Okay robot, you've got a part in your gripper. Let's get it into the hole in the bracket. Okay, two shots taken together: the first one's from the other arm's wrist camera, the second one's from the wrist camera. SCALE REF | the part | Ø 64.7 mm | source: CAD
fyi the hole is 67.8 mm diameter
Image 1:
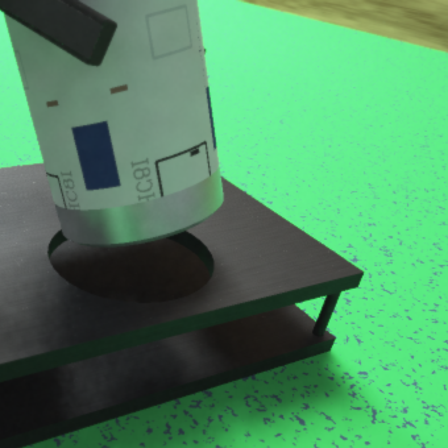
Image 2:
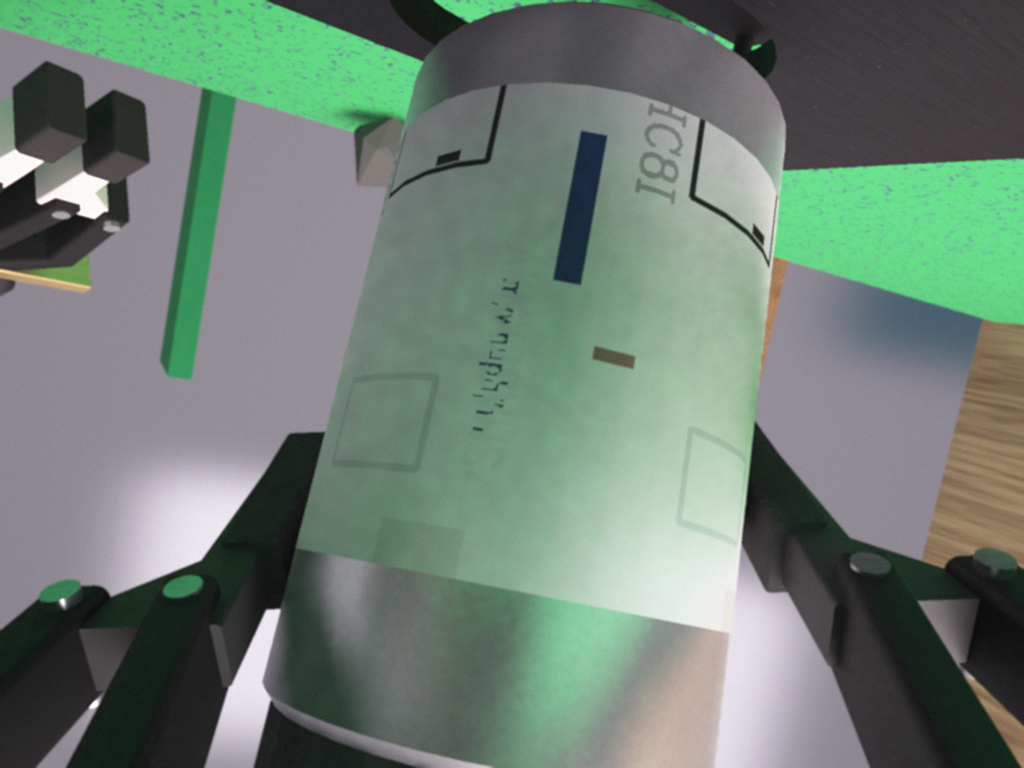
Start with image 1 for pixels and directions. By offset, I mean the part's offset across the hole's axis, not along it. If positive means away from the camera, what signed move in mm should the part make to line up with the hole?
-5.5 mm

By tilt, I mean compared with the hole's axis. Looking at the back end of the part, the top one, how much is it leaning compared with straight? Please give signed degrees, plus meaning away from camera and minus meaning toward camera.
+8°

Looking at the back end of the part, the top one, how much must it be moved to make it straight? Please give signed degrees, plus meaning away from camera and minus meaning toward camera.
-8°

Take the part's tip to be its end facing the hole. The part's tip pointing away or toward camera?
toward

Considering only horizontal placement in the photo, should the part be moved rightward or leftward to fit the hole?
It should be moved leftward.

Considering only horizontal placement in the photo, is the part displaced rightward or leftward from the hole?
It's displaced rightward.

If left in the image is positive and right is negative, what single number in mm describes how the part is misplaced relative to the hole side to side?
-2.4 mm

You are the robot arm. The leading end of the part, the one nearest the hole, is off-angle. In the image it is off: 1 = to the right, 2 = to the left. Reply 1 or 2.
1
